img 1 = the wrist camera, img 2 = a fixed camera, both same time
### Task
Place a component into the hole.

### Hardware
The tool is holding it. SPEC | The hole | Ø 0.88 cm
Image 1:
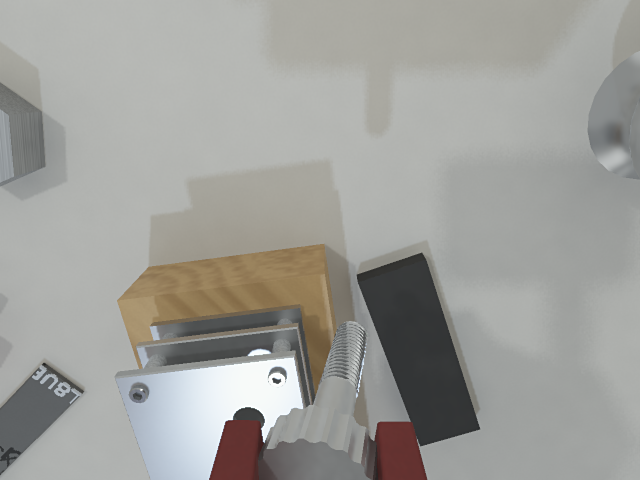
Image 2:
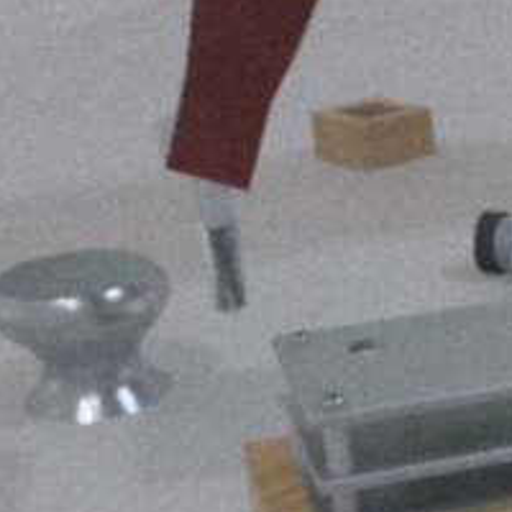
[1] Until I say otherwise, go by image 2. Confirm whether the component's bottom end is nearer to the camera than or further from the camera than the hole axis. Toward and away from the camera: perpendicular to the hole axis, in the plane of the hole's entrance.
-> further
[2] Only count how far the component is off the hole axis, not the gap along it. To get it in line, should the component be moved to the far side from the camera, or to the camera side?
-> To the camera side, 27.3 mm.
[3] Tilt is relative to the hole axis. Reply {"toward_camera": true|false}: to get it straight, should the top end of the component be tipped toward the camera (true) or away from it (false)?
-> {"toward_camera": false}
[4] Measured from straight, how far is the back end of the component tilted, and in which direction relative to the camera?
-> 11°, toward the camera
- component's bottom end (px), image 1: [351, 334]
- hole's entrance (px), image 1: [248, 420]
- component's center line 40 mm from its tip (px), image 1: [318, 467]
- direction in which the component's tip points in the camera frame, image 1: [0.20, -0.34, 0.92]
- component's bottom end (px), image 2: [230, 304]
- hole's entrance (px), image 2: [367, 347]
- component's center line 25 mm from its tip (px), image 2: [215, 205]
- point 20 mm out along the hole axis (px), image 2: [357, 258]
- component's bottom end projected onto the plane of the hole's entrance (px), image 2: [232, 317]
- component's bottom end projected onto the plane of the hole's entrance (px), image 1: [351, 327]
